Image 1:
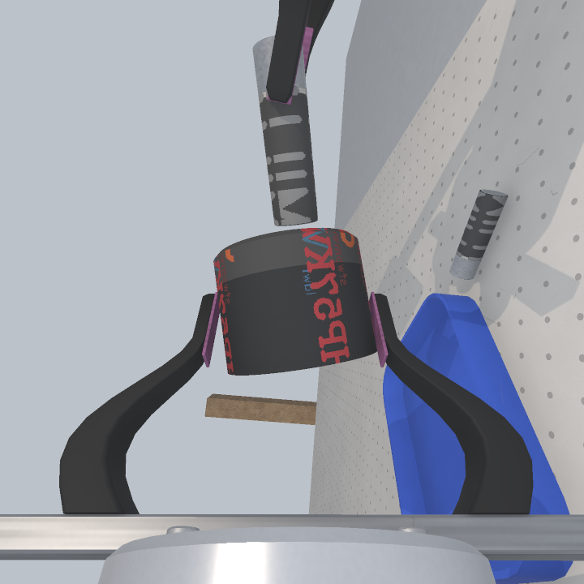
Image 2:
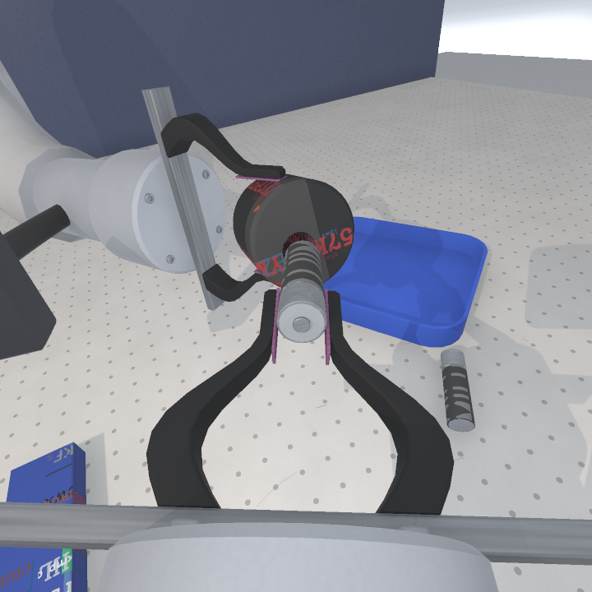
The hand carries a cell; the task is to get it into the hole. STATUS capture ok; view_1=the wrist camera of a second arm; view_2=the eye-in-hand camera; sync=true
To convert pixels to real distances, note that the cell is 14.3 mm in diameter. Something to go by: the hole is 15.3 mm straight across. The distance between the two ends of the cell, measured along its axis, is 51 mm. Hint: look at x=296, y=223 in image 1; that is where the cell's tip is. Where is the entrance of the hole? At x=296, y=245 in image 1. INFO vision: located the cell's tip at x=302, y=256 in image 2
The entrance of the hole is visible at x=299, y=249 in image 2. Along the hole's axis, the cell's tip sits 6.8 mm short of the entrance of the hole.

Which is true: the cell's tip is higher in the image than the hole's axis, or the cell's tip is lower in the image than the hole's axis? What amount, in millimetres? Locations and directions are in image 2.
Lower, 1.1 mm

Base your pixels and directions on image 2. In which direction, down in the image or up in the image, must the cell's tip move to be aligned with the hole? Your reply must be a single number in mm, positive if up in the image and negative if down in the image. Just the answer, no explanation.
+1.1

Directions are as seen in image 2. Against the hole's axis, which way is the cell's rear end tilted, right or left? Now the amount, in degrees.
Left, 21.6 degrees

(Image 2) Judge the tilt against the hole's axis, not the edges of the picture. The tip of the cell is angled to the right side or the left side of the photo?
It is angled to the right side.

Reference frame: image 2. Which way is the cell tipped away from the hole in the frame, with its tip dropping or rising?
rising

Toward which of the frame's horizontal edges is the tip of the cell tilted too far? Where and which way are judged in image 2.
Toward the top edge

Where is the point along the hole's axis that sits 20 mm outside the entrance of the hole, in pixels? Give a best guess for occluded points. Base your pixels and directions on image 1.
x=287, y=187

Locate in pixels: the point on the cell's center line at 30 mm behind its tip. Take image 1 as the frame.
x=285, y=122

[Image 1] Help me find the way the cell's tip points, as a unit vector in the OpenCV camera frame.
[0.11, 0.95, 0.28]

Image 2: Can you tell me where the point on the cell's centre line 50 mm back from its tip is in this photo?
x=301, y=323

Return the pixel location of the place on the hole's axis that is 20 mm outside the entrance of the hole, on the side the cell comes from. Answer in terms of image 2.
x=318, y=263

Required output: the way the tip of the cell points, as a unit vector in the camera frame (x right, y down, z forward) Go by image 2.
[0.02, -0.48, 0.88]

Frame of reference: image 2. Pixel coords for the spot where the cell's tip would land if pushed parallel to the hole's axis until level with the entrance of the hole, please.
x=296, y=252

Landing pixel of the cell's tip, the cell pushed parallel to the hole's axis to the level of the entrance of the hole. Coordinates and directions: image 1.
x=299, y=243

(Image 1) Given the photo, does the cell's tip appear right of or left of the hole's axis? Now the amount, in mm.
Right, 1.0 mm

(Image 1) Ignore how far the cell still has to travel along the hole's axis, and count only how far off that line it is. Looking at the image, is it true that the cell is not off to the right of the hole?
No

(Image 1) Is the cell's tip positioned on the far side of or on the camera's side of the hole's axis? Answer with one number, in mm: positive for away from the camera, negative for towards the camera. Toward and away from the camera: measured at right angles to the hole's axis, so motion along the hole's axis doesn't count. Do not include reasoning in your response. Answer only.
-1.4

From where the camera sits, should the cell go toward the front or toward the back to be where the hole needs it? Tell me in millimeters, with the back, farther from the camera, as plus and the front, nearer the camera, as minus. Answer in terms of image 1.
+1.4 mm
